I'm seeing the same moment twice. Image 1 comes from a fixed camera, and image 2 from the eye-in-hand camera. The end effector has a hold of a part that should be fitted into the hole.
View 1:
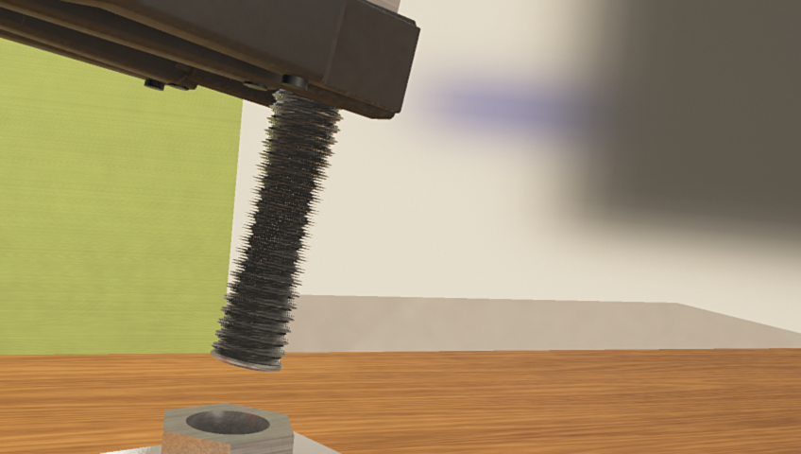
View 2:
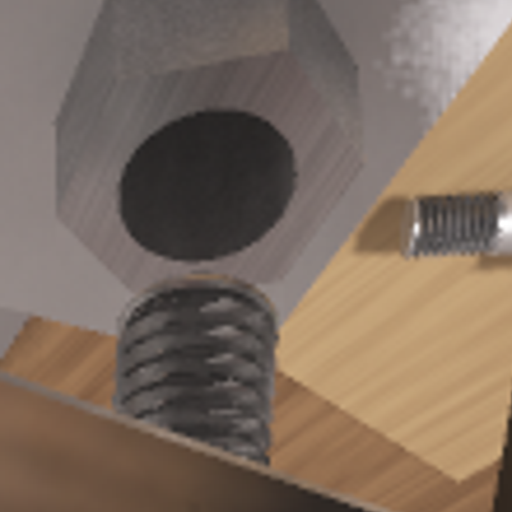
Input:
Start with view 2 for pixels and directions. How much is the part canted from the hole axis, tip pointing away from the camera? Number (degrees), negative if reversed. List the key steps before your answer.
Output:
If it were straight, the part would be seen about 49° from end-on
It's seen about 57° from end-on
Its back end leans 57 - 49 = 8° farther from the camera, so its tip points closer to the camera
=> -8
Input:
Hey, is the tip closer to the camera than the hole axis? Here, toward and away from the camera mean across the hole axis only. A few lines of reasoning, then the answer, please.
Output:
View 2: tip at [198, 321], hole at [205, 191]
View 1: tip at [245, 362], hole at [228, 422]
Let g be the gap along the axis, d the offset away from view 2's camera, and s the offset to the right in view 2
s ≈ -1.3 mm
In view 2 it looks 10.7 mm out along the axis: 0.7 g + 0.72 d = 10.7
In view 1 it looks 12.3 mm out along the axis: 0.96 g + 0.25 d + 0.13 s = 12.3
Solving: g = 12.2 mm, d = 3.0 mm
=> No
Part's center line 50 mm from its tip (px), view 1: [302, 131]
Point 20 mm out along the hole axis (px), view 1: [236, 327]
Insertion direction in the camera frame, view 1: [-0.10, 0.99, 0.07]
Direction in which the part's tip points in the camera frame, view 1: [-0.23, 0.97, -0.02]
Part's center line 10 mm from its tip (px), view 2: [191, 418]
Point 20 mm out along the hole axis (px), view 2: [213, 365]
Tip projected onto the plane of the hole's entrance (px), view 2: [194, 219]
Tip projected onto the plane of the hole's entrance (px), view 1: [240, 419]
